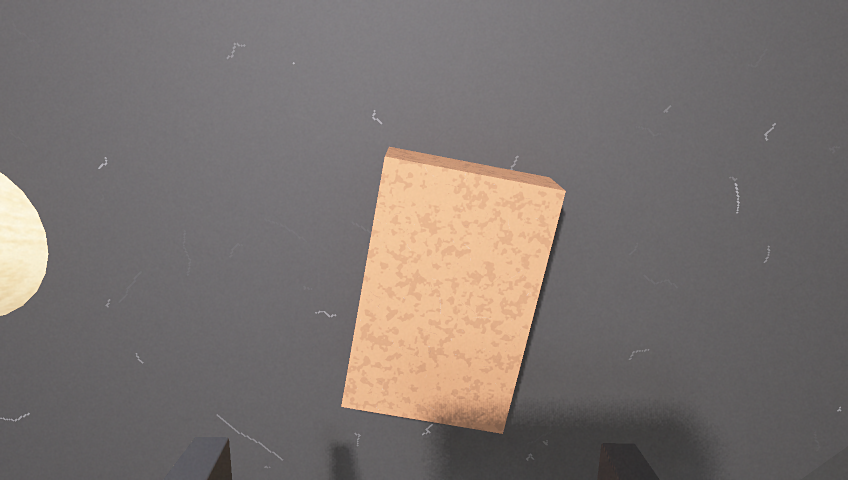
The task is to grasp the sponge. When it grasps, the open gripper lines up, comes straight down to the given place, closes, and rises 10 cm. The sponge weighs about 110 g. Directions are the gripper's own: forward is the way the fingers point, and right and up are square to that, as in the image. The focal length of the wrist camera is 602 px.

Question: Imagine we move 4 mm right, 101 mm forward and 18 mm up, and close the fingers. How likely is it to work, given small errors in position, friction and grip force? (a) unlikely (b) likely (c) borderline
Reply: c
